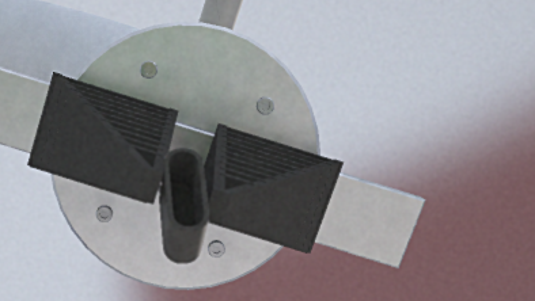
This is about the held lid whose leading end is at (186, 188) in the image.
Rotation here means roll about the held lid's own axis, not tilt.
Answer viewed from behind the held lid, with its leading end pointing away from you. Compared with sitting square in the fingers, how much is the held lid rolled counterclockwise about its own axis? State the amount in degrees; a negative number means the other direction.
-19
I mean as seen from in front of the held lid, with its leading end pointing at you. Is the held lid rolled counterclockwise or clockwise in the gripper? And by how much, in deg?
counterclockwise, 19 deg
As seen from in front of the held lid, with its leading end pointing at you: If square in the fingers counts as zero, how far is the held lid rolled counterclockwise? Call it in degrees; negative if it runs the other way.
19
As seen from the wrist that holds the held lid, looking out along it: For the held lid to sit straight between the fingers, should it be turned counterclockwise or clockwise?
counterclockwise
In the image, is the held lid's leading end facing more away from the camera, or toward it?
toward
